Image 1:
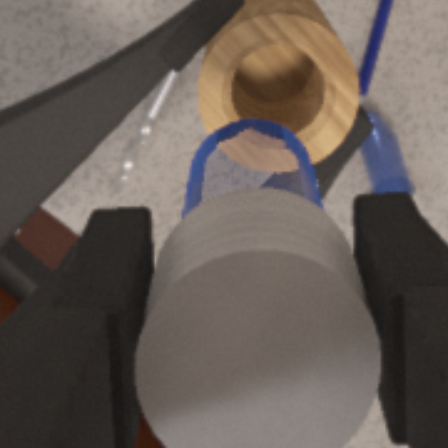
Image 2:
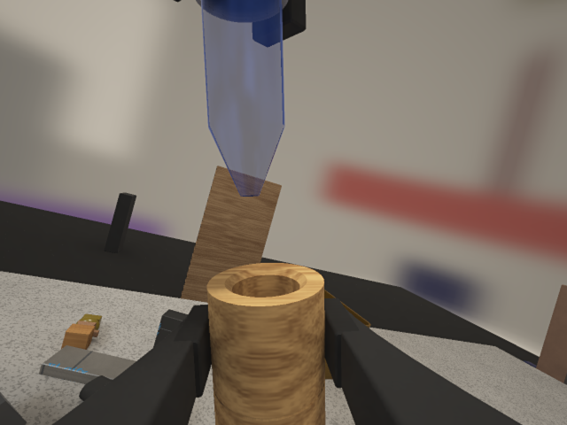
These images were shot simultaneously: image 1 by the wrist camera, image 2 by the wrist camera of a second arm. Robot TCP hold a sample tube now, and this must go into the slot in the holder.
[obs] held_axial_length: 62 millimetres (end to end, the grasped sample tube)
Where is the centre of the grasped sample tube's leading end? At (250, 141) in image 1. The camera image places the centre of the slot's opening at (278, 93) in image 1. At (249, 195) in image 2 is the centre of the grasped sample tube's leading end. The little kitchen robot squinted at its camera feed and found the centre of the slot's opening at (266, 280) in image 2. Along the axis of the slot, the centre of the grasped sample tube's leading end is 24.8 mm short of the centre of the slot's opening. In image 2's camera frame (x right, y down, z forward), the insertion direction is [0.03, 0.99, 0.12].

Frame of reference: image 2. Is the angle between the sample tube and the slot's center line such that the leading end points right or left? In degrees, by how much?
0 degrees

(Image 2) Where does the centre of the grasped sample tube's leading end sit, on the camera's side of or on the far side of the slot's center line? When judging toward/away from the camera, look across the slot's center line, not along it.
Camera's side

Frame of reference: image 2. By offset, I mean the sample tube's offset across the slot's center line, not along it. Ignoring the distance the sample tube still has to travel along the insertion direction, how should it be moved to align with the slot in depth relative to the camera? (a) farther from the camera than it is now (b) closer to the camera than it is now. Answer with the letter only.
a
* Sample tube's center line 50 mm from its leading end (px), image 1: (256, 296)
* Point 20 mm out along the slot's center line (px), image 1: (284, 124)
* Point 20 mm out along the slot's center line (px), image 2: (263, 211)
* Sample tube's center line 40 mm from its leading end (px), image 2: (243, 31)
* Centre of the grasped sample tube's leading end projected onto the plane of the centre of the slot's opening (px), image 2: (253, 287)
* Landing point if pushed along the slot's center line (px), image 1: (248, 101)
